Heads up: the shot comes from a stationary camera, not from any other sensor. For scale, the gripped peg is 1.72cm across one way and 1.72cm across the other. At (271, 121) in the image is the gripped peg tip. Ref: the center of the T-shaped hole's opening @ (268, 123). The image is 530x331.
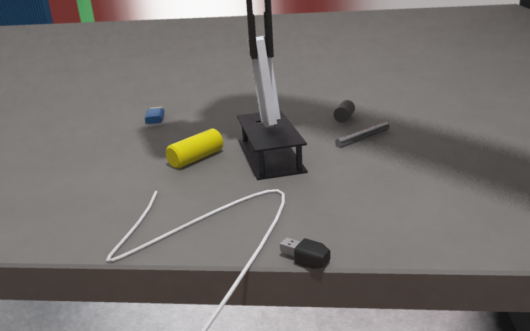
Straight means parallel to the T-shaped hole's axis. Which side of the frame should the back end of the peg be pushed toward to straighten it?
Right

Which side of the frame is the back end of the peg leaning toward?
Left

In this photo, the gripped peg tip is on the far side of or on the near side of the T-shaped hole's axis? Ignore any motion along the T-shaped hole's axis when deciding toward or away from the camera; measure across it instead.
Near side

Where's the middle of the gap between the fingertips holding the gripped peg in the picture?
(261, 56)

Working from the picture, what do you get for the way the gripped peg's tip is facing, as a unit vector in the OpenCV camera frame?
[0.15, 0.90, 0.40]

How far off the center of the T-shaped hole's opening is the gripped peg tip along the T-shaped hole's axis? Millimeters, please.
5.6 mm

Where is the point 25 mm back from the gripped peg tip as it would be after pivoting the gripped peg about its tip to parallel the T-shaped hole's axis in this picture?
(270, 94)

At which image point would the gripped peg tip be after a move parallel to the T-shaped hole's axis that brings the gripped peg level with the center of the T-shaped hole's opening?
(272, 127)

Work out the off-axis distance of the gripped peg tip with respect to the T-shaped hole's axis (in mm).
12.6

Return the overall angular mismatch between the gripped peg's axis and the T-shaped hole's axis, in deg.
6
